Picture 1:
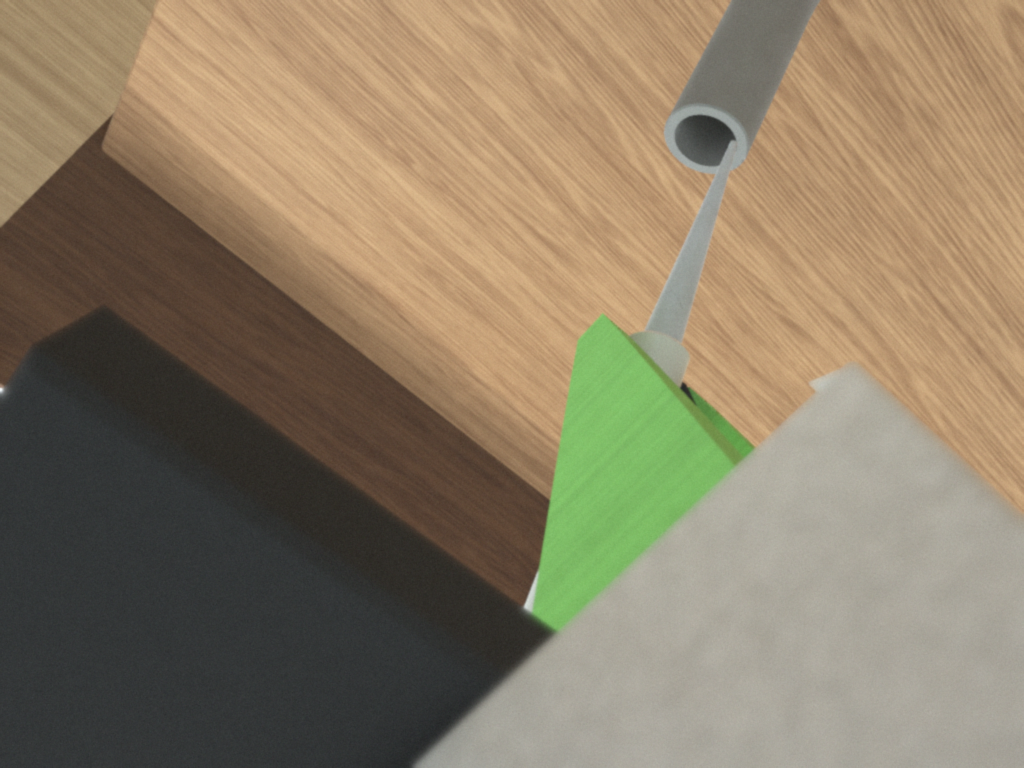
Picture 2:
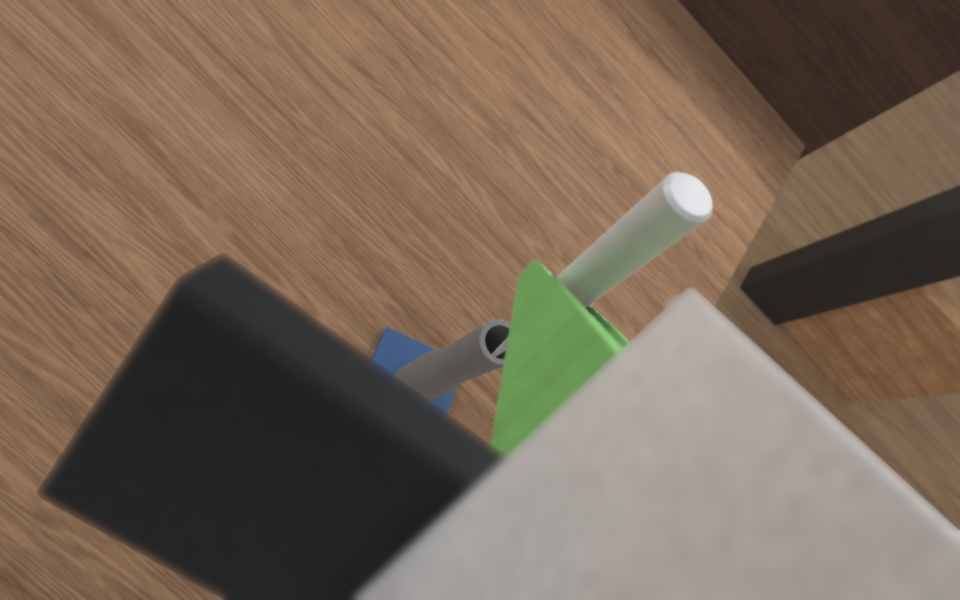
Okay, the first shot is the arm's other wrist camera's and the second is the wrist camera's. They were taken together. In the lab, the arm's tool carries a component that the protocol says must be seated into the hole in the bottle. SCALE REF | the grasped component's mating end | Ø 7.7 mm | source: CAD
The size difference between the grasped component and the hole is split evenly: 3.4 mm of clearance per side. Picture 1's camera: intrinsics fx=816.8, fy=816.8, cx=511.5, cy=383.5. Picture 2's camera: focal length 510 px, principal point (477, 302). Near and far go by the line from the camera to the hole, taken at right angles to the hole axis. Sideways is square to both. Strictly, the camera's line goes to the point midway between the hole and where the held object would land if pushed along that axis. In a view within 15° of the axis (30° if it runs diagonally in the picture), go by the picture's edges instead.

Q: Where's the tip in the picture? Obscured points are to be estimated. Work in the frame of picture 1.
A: (733, 143)

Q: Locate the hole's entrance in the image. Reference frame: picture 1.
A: (705, 141)

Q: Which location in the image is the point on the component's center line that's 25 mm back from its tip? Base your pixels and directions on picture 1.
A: (699, 237)

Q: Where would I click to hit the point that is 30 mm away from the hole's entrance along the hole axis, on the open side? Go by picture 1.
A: (658, 236)

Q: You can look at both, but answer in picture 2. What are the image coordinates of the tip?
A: (492, 356)

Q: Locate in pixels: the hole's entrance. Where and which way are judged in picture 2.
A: (500, 341)

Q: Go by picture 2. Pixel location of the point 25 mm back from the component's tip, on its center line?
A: (517, 335)

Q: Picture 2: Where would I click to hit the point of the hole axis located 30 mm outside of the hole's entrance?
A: (536, 324)

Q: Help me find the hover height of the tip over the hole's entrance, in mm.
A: 6.5

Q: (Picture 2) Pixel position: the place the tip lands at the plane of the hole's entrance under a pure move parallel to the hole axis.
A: (485, 359)

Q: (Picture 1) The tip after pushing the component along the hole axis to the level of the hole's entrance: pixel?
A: (743, 123)

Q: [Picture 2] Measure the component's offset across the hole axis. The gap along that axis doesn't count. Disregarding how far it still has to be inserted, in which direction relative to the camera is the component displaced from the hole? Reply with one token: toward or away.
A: toward

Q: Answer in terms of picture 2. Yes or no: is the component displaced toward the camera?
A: Yes

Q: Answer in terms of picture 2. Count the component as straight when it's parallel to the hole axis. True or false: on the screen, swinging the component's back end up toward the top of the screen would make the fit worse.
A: True

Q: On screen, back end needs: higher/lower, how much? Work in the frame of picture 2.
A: Lower, 7°

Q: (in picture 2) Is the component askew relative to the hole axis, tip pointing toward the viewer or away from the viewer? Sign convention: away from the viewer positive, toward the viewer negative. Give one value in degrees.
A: 0

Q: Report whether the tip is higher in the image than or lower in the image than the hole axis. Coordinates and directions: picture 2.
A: lower

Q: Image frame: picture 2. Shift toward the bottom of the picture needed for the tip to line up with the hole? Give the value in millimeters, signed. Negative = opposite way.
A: -3.8

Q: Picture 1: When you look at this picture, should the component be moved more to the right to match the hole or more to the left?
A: left
